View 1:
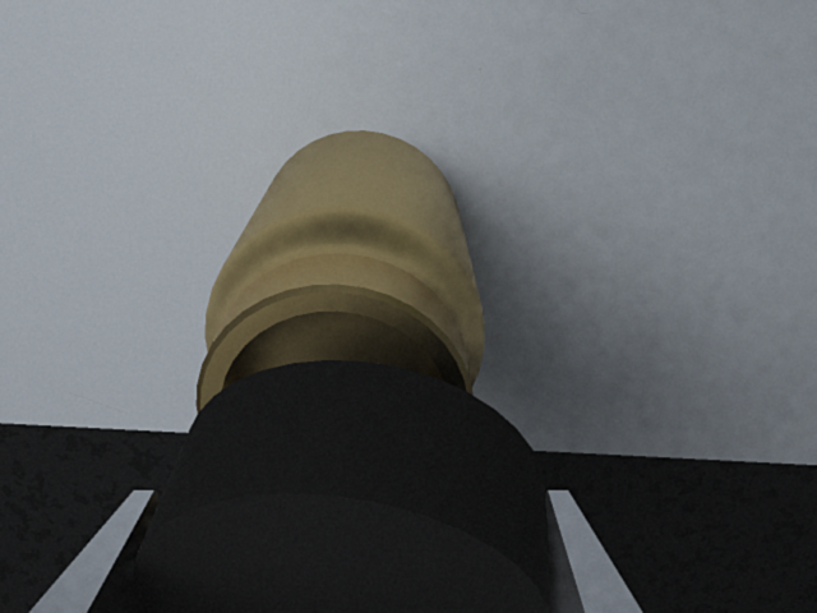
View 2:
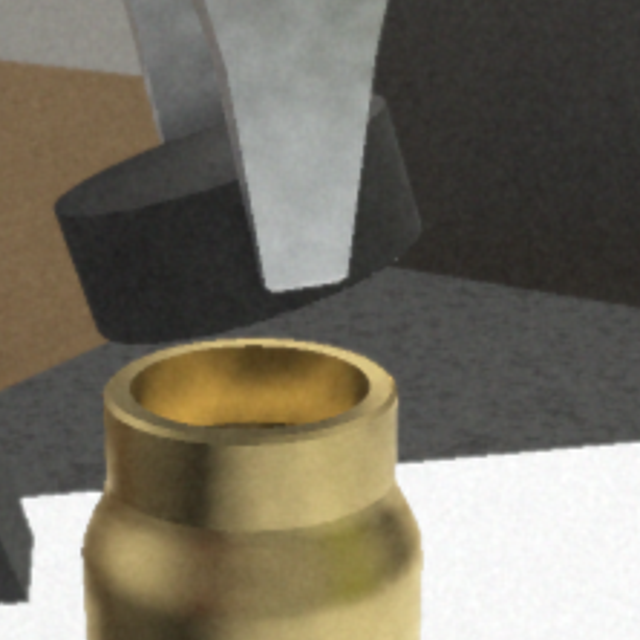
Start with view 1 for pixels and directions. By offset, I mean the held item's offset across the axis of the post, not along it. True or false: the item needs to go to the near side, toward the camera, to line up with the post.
False

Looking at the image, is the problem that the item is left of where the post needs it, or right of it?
It's right of it.

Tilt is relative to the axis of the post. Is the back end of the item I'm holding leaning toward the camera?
No.

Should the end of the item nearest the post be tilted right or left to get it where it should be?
left

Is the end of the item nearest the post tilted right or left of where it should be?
right
